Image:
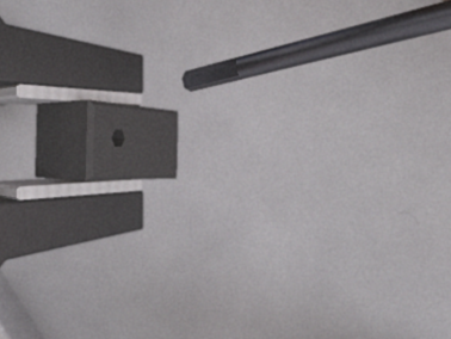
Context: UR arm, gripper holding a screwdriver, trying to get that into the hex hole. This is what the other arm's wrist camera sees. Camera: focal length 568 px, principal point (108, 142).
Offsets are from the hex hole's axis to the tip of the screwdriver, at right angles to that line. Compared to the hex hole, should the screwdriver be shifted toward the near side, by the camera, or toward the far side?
Toward the far side, 5.3 mm.

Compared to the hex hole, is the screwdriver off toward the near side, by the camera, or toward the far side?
Toward the near side, 5.3 mm.

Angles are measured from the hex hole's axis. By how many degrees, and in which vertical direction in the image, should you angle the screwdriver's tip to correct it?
8.5° up

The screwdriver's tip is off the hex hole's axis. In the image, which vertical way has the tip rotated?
Down

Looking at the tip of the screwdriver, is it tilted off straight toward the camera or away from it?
Toward

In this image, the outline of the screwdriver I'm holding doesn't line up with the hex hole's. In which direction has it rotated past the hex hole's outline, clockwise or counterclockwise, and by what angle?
Clockwise, 12.1°.

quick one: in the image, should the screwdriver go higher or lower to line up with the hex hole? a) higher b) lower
b

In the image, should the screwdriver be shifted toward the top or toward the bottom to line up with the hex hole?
Toward the bottom
